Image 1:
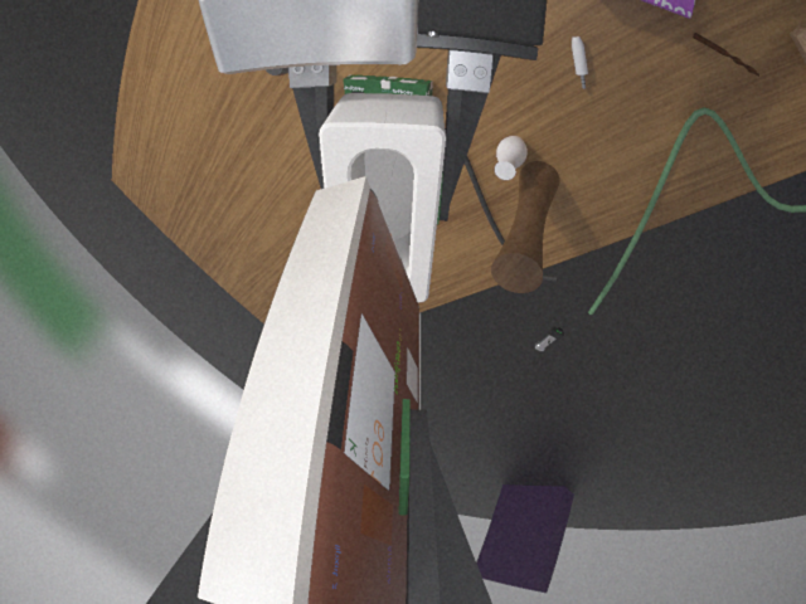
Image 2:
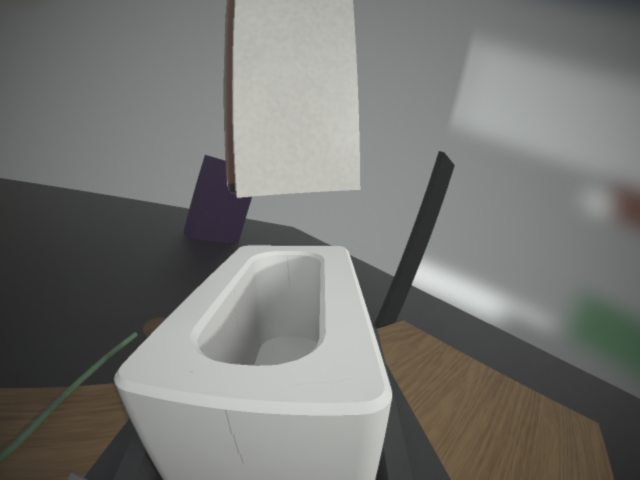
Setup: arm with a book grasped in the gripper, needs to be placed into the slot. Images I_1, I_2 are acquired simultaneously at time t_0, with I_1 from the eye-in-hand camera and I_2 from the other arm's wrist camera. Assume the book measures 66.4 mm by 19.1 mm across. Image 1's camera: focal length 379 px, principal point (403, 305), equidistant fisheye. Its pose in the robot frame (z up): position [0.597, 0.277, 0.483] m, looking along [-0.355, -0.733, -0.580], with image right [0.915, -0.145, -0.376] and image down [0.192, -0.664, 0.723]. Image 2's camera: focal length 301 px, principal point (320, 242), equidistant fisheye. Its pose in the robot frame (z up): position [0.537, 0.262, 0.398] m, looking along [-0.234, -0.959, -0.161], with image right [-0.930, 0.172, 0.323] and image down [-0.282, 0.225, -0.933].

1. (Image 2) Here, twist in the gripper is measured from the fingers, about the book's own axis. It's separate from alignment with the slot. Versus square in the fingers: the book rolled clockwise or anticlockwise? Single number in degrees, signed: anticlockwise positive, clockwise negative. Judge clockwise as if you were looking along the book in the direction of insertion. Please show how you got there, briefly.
Across its tip, its midline runs from (228, 185) to (303, 180)
Square in the fingers, that would run from (230, 184) to (305, 180)
So it's rolled about 18° anticlockwise
=> 18
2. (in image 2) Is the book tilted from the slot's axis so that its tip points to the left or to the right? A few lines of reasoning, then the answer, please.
Tip at (266, 182)
30 mm back along its center line: (263, 61)
If it were straight, that would be at (267, 62)
The difference has a component of 4.1 px to the left
At about 4.12 px/mm, that's 4.1 / 4.12 = 1.0 mm
Its tail end leans asin(1.0 / 30) = 2° that way, so its tip points to the right
=> right
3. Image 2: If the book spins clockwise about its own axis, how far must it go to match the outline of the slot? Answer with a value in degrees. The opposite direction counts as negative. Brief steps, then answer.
Across its tip, its midline runs from (228, 185) to (303, 180)
Matched to the slot, that would run from (230, 184) to (305, 180)
So it's rolled about 18° anticlockwise
=> 18
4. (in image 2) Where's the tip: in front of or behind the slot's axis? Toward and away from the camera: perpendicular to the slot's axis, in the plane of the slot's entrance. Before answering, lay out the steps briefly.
Image 2: tip at (266, 182), slot at (275, 284)
Image 1: tip at (375, 261), slot at (382, 227)
Let g be the gap along the axis, d the offset away from image 2's camera, and s the offset to the right in image 2
s ≈ -1.3 mm
In image 2 it looks 24.3 mm out along the axis: 0.93 g + 0.36 d = 24.3
In image 1 it looks 12.3 mm out along the axis: 0.6 g + 0.76 d + 0.24 s = 12.3
Solving: g = 28.4 mm, d = -5.8 mm
=> in front
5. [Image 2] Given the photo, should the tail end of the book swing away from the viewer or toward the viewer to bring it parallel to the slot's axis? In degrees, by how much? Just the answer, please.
1° away
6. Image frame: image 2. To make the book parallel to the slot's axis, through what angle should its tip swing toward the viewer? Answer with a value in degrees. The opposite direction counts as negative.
1
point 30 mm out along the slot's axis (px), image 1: (374, 276)
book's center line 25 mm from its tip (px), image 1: (368, 312)
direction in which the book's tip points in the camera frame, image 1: [0.03, -0.73, 0.69]
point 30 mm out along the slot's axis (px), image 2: (272, 174)
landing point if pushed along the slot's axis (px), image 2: (271, 293)
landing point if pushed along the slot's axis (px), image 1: (382, 216)
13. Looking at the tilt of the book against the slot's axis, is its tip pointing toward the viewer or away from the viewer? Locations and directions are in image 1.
away
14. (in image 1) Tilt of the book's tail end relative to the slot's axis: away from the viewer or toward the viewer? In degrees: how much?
2° toward
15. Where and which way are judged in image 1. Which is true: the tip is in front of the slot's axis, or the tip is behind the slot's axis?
in front
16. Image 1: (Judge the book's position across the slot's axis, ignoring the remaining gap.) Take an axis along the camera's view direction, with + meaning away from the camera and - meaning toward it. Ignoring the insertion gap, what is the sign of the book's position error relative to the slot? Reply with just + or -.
-
